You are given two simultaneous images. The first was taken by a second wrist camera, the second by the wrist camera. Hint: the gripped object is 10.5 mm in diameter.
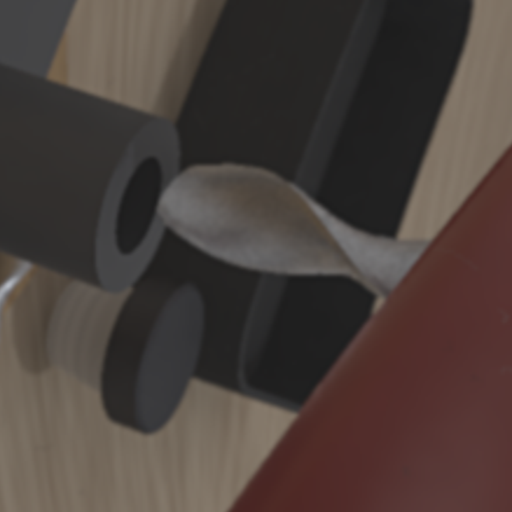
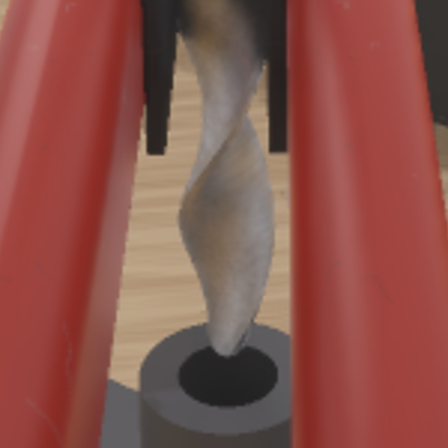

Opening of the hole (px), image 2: (228, 374)
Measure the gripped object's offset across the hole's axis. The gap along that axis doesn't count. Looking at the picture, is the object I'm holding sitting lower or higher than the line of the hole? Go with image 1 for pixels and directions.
higher
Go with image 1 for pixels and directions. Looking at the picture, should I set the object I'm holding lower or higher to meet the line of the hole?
lower
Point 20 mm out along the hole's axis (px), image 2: (227, 209)
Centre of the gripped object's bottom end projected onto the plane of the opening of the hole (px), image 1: (161, 186)
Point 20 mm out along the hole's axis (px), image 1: (305, 262)
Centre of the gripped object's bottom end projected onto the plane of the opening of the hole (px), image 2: (228, 343)
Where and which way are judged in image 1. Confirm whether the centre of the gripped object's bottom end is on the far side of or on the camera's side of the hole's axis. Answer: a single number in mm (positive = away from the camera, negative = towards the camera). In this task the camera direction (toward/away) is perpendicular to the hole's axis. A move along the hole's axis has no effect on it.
4.6
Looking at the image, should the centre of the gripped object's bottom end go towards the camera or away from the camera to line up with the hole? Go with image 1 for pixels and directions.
Towards
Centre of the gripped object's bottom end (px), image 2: (228, 324)
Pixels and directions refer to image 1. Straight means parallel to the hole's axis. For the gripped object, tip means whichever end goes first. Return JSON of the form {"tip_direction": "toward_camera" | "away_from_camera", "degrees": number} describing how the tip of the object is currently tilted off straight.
{"tip_direction": "away_from_camera", "degrees": 3}
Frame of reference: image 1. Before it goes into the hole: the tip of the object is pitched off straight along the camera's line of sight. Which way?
Away from the lens
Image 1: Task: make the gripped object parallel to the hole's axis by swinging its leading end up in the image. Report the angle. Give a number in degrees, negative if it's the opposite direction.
-1
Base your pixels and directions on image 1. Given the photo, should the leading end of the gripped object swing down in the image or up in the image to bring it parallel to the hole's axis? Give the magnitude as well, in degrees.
1° down
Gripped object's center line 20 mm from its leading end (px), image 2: (225, 166)
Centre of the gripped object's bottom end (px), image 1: (180, 192)
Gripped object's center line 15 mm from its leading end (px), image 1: (299, 234)
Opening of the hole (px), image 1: (139, 205)
